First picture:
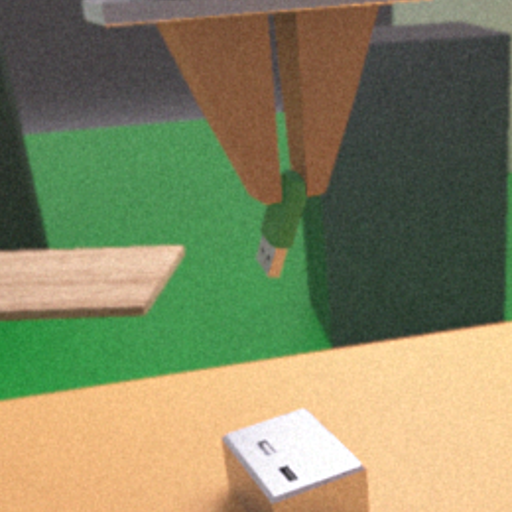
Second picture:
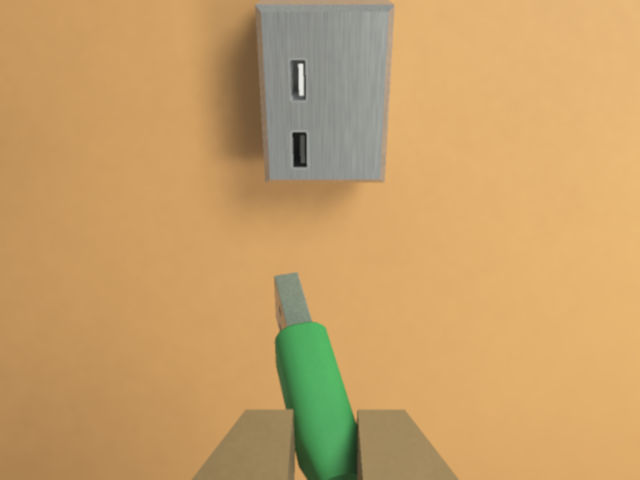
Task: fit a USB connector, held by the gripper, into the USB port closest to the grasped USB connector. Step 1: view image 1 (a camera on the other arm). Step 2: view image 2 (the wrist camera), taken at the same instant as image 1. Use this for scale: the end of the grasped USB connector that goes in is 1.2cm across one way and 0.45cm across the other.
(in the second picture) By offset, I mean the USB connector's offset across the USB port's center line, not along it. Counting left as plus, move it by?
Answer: 0.9 mm
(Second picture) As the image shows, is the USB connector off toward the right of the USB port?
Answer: Yes
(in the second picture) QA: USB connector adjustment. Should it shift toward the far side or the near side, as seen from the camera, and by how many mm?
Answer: Far side, 1.3 mm
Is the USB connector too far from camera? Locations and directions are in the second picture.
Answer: No
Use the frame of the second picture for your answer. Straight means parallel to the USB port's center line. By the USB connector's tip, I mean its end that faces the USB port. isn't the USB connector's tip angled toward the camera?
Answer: yes
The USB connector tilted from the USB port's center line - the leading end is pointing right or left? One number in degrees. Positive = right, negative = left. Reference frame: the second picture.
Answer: -17
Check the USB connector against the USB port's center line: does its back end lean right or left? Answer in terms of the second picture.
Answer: right
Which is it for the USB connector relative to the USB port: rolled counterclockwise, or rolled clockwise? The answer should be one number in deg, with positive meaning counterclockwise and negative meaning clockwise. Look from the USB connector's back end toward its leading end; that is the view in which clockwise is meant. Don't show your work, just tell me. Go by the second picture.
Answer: 0
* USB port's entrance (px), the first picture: (288,473)
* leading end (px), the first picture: (267,267)
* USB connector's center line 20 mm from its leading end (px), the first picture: (281,219)
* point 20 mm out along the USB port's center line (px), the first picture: (283,431)
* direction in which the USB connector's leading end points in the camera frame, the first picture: [-0.32, 0.80, 0.50]
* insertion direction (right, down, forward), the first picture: [0.04, 0.90, 0.43]
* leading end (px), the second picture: (286,294)
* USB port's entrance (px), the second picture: (299,150)
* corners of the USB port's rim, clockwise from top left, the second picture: (292,132), (306,132), (307,167), (293,167)
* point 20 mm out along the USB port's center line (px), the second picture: (297,171)
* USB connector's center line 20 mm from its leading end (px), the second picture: (310,385)
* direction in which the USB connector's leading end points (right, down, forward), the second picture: [-0.25, -0.69, 0.68]
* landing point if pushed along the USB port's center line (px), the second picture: (303,146)
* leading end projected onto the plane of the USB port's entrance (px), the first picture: (289,471)
